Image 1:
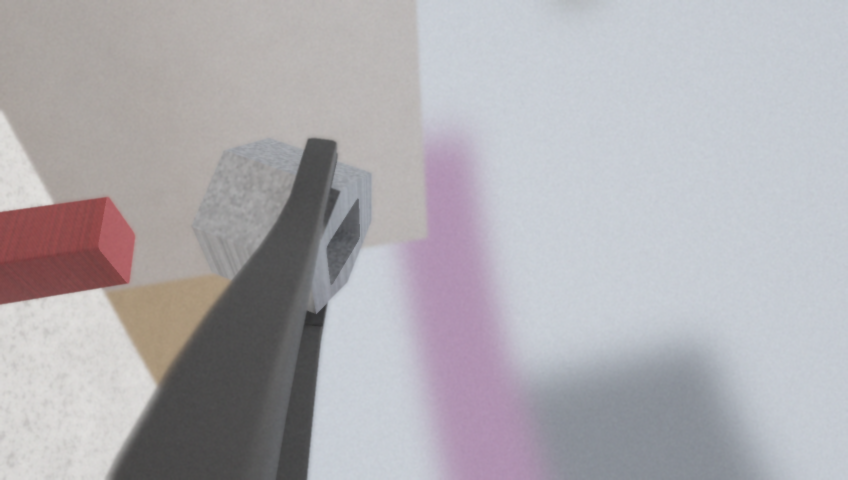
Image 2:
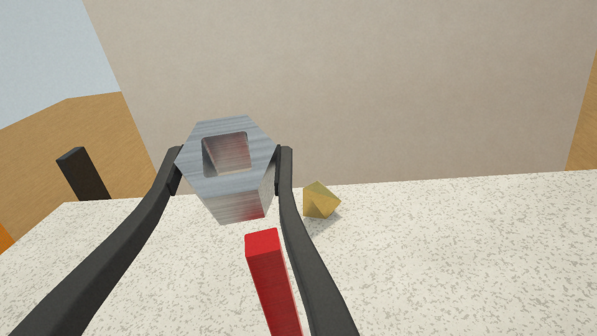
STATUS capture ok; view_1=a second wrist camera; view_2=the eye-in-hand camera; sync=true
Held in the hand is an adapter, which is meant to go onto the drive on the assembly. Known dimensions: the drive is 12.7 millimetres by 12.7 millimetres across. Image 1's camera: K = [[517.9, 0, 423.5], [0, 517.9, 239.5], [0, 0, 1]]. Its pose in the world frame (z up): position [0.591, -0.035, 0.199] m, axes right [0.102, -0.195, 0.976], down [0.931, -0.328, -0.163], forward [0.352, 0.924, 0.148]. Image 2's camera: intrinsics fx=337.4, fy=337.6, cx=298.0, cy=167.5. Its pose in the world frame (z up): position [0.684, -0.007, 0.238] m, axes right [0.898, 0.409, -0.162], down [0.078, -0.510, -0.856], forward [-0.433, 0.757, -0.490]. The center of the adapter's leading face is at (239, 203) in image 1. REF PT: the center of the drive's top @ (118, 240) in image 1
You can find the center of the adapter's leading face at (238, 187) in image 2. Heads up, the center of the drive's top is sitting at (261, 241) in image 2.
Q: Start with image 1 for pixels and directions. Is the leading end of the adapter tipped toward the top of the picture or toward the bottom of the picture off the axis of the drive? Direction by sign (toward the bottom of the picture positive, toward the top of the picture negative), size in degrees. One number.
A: -27

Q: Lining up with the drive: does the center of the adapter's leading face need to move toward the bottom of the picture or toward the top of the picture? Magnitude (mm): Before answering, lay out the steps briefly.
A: Leading end at (239, 203), drive at (118, 240)
Gap along the axis ≈ 23.3 mm
Pushed straight on, it lands at (113, 222)
Its miss has a component of 18.9 px toward the top of the picture
Scale that way ≈ 5.28 px/mm
Offset = 18.9 / 5.28 = 3.6 mm
Answer: 3.6 mm down

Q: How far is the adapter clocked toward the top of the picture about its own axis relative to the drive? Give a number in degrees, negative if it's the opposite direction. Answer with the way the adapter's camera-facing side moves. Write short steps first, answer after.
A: Across its leading end, its midline runs from (200, 250) to (273, 163)
Matched to the drive, that would run from (201, 251) to (273, 162)
So it's rolled about 1° toward the top of the picture
Answer: 1

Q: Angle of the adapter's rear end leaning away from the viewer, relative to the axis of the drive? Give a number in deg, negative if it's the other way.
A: -22
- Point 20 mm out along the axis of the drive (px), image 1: (226, 224)
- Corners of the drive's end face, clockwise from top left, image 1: (107, 194), (135, 234), (129, 285), (97, 247)
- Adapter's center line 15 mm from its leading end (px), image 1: (307, 228)
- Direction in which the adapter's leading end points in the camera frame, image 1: [-0.93, -0.33, 0.16]
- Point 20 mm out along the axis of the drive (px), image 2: (248, 197)
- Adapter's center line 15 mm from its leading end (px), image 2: (230, 166)
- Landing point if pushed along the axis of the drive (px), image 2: (254, 238)

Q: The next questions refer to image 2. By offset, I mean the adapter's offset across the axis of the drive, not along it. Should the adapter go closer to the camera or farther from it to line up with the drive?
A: Closer

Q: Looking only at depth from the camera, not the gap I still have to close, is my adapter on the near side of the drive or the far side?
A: It's on the far side.
